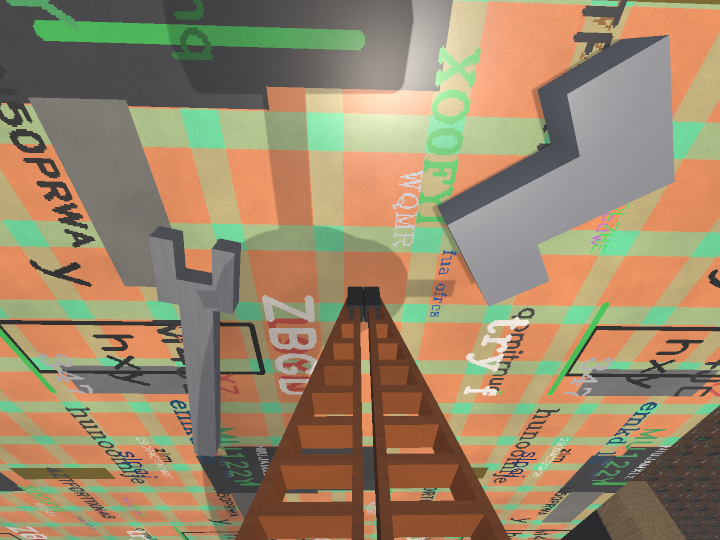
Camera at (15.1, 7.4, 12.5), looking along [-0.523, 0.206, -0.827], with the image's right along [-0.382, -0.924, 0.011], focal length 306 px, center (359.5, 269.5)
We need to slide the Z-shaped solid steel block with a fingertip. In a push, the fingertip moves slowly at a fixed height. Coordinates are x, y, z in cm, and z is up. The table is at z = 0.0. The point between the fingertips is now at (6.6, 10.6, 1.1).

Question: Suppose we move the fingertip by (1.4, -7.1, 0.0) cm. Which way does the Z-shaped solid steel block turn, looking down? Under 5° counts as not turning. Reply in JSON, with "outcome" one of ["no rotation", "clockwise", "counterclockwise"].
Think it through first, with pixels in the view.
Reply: The push goes from (363, 294) to (513, 215).
In the view, it goes mostly right.
The center of mass is at (544, 195).
The push's line passes through the center of mass.
Pushing right, through the center of mass, slides it with almost no turn.
Answer: {"outcome": "no rotation"}

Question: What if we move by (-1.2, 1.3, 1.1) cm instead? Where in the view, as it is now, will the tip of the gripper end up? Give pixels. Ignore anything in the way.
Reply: (347, 335)

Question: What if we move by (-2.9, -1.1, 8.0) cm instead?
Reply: (438, 518)
